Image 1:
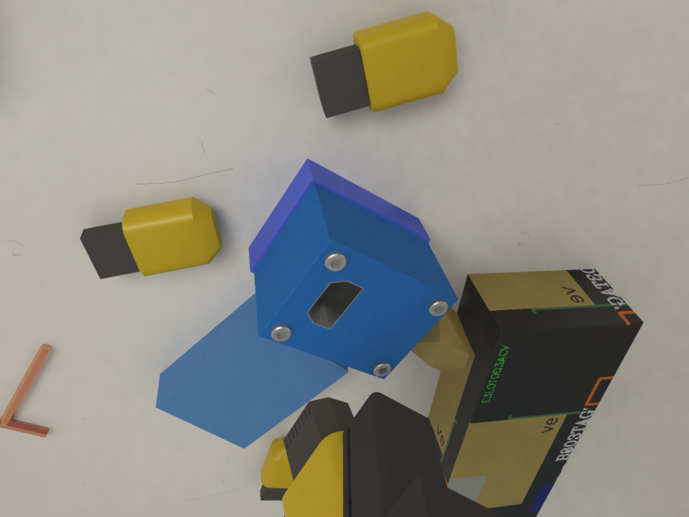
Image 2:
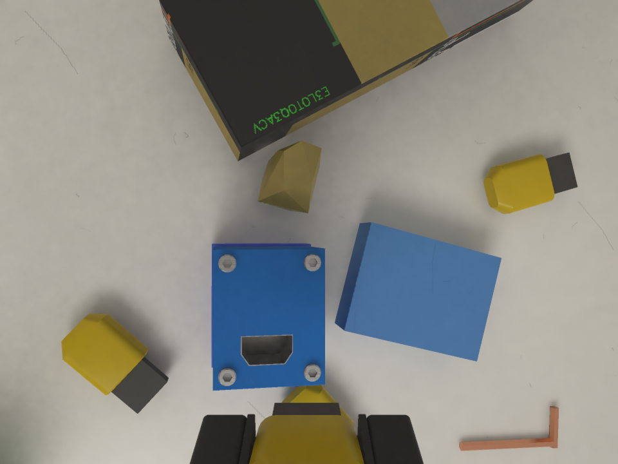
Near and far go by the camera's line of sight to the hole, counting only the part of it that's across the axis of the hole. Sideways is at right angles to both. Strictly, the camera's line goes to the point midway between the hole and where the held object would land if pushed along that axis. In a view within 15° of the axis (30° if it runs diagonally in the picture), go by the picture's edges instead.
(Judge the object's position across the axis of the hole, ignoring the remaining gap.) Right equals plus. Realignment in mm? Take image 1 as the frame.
12.7 mm
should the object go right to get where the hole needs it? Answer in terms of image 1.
yes
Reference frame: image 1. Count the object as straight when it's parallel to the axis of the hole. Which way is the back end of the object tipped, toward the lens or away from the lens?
Toward the lens
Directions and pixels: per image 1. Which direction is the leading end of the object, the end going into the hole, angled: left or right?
left
